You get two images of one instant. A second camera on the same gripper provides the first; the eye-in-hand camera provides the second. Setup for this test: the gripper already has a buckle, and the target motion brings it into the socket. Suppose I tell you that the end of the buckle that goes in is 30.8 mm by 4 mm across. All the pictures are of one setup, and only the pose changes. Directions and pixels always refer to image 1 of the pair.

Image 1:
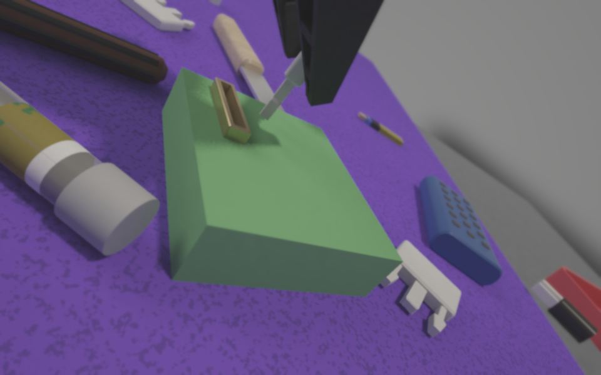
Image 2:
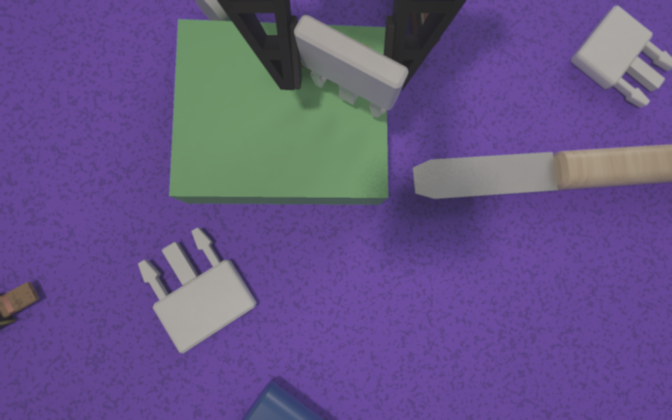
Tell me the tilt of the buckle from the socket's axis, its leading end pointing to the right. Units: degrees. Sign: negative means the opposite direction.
-5
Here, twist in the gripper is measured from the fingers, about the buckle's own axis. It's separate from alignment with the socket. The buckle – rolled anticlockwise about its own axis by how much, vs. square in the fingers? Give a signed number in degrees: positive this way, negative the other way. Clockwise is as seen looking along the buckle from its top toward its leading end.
-28
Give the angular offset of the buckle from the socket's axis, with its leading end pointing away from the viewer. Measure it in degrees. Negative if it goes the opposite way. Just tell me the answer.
2
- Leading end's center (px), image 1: (271, 106)
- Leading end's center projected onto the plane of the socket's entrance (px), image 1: (269, 108)
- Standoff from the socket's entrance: 1 mm

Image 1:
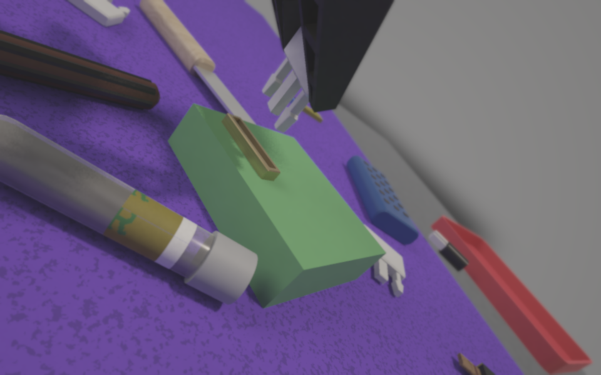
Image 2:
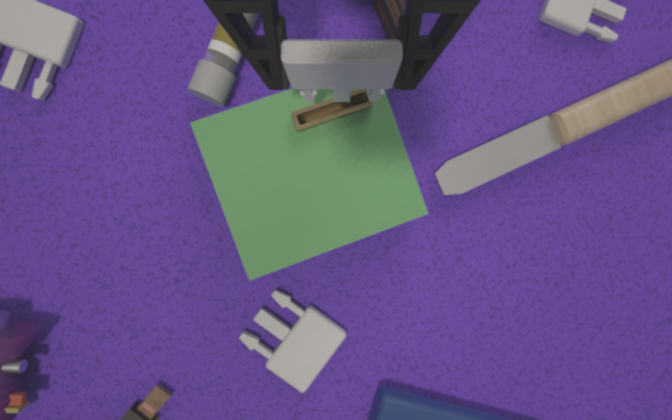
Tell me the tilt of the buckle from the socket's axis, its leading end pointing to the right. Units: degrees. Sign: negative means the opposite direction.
0
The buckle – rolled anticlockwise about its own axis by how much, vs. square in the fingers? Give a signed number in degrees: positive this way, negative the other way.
0
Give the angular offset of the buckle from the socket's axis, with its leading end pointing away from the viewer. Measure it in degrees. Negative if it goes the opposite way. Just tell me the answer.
6
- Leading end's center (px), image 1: (272, 110)
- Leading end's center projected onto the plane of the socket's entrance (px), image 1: (250, 137)
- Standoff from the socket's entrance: 15 mm
